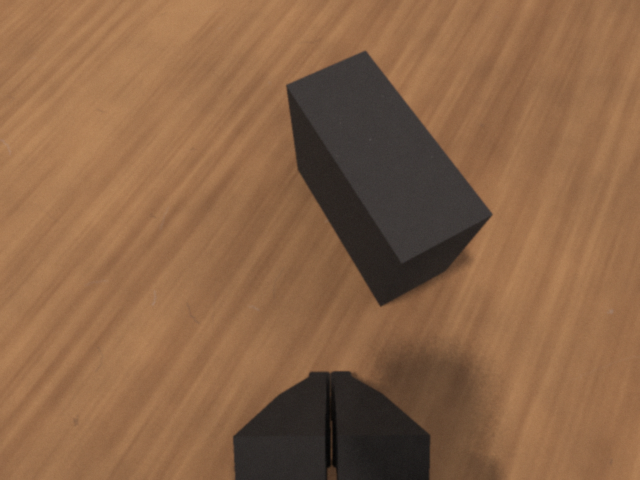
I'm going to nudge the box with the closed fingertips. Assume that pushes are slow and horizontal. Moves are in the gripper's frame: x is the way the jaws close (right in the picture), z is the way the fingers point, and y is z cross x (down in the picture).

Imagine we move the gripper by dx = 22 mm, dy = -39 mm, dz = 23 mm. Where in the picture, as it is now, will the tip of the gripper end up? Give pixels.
(385, 267)

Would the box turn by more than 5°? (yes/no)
yes

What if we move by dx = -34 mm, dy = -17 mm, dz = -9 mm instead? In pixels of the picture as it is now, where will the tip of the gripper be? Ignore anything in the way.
(222, 355)

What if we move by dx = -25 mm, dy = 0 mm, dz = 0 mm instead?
(257, 392)

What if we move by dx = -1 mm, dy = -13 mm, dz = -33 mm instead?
(326, 409)
